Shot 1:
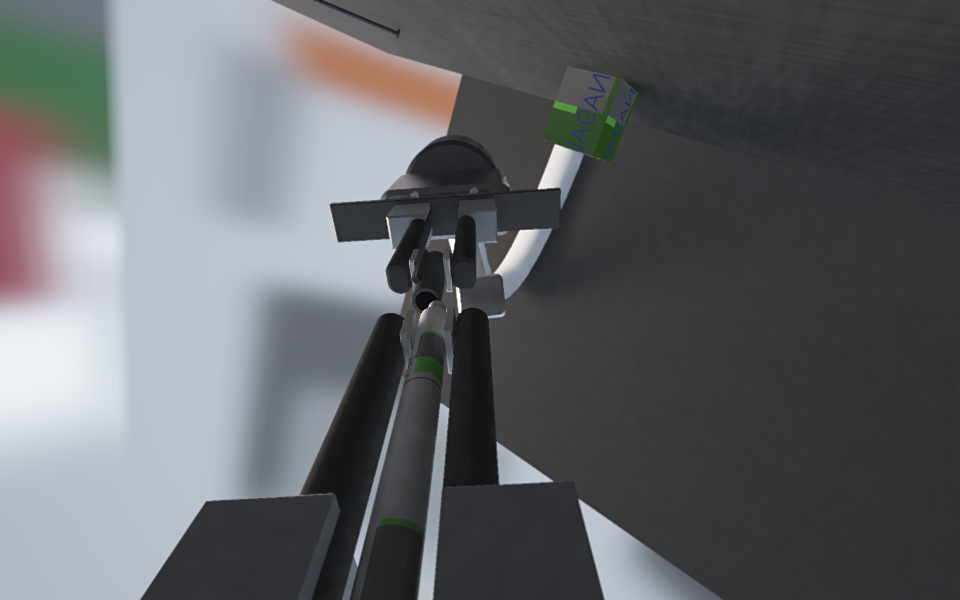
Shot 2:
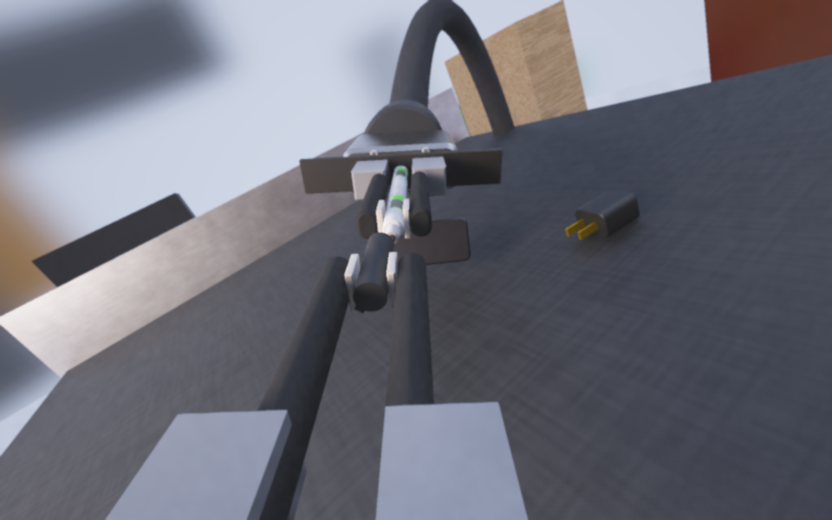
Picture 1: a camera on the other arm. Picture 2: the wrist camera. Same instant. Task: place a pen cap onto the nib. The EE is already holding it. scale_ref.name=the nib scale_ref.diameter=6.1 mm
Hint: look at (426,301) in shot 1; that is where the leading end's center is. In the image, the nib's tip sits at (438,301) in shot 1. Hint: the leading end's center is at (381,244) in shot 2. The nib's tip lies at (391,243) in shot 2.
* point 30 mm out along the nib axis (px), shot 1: (444,269)
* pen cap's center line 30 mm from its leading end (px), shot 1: (433,269)
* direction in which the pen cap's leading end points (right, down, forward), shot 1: [0.01, 0.44, -0.90]
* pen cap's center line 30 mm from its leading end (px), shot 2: (372,283)
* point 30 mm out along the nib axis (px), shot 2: (385,282)
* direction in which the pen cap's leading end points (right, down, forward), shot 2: [0.00, -0.47, 0.88]
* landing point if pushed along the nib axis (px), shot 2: (381,243)
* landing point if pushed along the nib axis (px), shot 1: (426,301)
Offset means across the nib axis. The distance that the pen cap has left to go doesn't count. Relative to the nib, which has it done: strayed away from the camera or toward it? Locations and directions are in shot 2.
away
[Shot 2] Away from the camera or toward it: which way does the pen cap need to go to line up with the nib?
toward
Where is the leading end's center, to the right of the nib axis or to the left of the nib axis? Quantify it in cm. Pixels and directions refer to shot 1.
left, 0.4 cm
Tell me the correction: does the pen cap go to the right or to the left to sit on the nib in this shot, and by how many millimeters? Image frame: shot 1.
To the right, 4 millimeters
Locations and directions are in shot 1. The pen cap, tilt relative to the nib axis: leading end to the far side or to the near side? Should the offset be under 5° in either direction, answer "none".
none
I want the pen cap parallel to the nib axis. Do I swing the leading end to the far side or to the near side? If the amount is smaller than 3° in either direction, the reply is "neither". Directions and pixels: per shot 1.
neither
